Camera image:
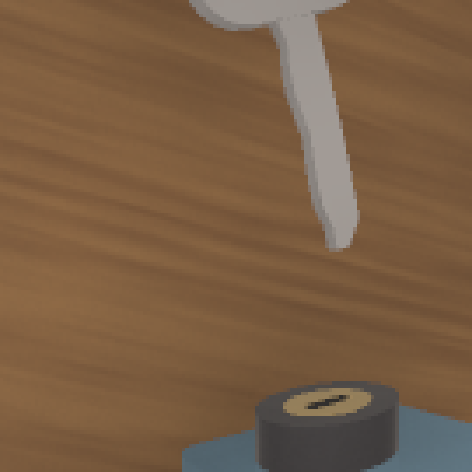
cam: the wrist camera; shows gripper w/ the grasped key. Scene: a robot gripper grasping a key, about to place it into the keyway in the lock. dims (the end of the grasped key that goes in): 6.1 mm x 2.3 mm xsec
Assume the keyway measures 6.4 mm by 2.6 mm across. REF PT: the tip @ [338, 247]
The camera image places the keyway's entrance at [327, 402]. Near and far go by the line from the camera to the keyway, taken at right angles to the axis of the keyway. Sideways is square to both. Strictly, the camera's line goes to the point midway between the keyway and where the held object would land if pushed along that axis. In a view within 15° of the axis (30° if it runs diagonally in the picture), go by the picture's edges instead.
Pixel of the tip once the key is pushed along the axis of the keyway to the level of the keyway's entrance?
[345, 410]
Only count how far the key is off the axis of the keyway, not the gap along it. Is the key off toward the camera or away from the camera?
toward the camera
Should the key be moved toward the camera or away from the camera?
away from the camera
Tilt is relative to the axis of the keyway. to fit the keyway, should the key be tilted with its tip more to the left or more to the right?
left
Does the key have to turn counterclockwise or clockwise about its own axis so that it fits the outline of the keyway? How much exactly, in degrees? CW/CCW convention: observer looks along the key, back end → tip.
Hard to tell from this view: probably between 1 degree clockwise and 33 degrees counterclockwise. A closer look or another angle would help.
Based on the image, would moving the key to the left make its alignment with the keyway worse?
No
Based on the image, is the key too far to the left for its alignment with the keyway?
No
